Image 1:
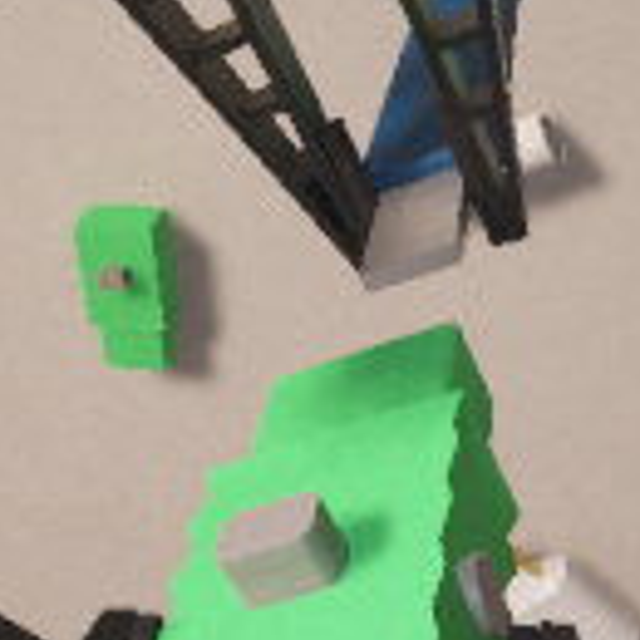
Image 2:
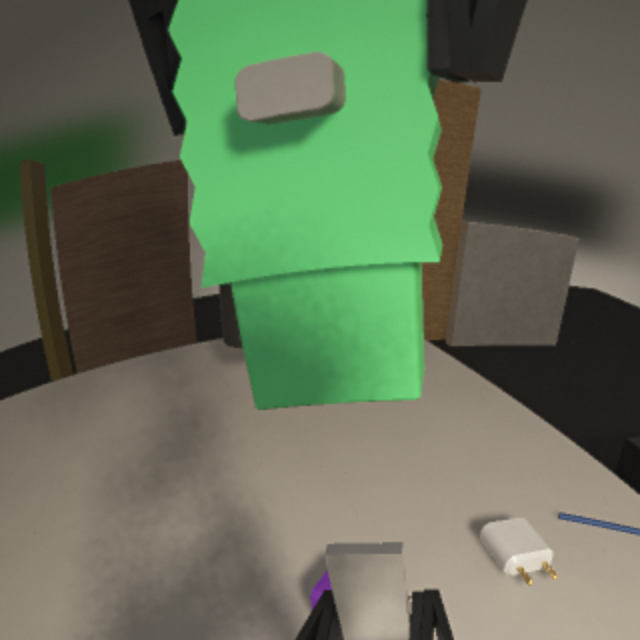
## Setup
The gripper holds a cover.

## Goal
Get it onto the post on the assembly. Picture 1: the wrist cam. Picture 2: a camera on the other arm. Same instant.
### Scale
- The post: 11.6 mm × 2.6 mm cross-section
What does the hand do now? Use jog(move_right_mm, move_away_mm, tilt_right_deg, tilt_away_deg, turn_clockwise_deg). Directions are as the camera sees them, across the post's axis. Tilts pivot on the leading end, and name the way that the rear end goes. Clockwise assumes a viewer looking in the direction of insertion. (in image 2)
jog(-0.1, 0.2, 0, 0, 0)

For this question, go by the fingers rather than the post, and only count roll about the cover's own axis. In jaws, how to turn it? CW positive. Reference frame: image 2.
+22°

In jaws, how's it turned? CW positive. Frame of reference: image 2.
-22°
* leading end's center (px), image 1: (383, 391)
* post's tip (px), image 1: (410, 269)
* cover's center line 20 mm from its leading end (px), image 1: (357, 521)
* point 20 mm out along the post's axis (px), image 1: (391, 361)
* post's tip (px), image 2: (363, 548)
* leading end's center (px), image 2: (342, 387)
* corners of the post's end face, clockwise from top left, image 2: (327, 543), (403, 542), (401, 553), (324, 554)
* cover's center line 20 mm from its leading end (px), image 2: (325, 223)
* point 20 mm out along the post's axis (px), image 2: (346, 427)
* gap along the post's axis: 25.5 mm
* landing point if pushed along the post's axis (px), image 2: (364, 548)
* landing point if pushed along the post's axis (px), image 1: (408, 268)
